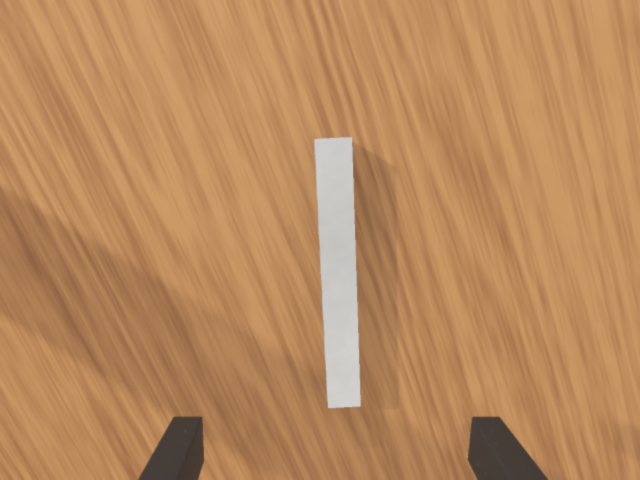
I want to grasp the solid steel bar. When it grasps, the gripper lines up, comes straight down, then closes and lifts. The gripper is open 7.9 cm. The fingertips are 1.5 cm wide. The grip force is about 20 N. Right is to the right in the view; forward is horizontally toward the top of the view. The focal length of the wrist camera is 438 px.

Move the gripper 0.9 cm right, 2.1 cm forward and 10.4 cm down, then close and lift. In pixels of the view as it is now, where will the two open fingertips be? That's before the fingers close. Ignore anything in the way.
(265, 271) and (417, 273)

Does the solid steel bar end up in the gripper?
Yes

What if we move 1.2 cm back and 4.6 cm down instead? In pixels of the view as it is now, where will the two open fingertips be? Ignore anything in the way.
(231, 392) and (427, 392)

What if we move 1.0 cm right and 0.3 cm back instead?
(237, 448) and (501, 448)

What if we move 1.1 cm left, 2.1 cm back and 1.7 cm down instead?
(185, 461) and (415, 460)

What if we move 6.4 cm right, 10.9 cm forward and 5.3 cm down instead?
(397, 77) and (610, 82)
